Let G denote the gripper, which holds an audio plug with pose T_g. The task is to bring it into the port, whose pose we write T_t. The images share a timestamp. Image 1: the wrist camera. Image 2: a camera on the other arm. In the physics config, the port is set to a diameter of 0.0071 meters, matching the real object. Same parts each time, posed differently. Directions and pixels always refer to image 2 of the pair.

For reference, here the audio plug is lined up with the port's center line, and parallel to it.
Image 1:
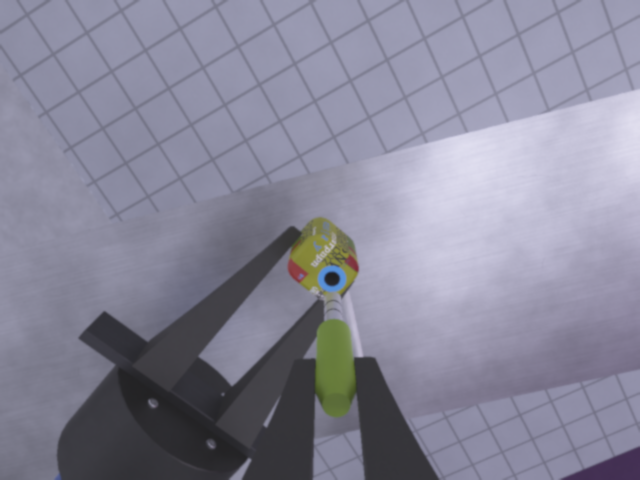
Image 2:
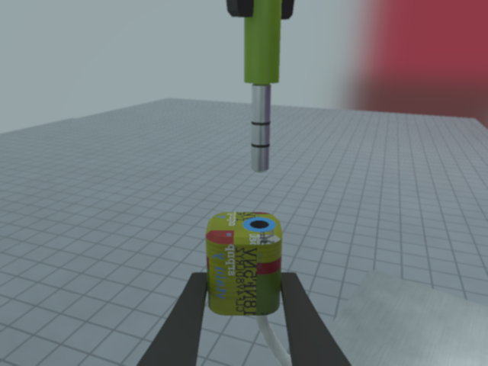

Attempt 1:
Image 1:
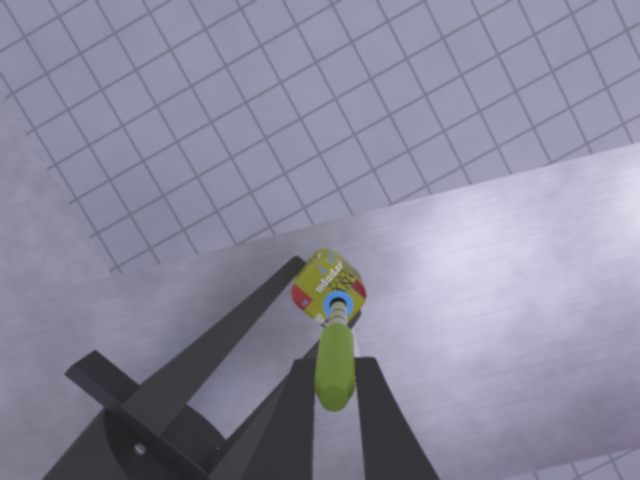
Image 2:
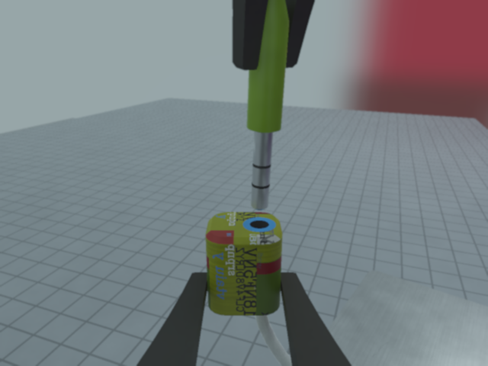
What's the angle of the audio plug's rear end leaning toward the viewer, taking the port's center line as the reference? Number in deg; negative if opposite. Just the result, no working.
5

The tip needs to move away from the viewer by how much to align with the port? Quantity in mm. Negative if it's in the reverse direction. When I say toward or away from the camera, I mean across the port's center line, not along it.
0

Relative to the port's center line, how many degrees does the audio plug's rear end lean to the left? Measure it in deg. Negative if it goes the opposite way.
-2
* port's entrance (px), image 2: [259, 224]

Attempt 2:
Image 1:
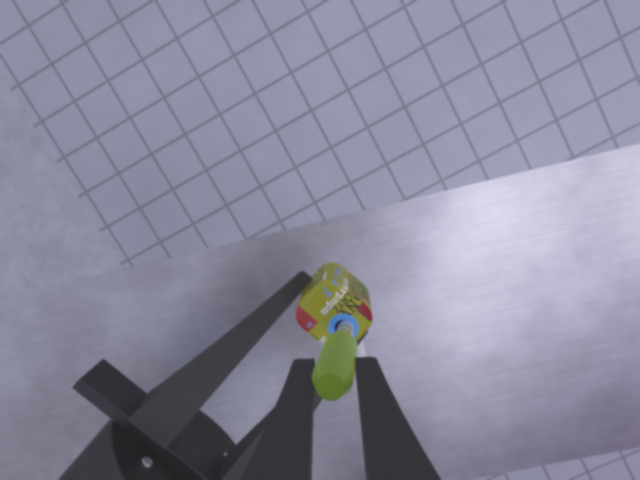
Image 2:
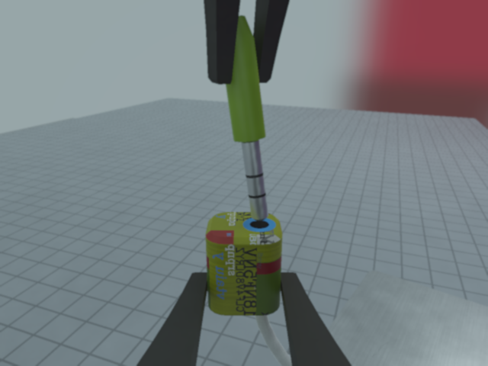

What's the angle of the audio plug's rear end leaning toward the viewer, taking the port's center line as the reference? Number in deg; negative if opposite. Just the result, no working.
-4

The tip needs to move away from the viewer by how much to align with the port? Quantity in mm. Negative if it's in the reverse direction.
-1

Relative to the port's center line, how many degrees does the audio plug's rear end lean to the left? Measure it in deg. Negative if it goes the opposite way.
8
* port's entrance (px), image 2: [259, 224]
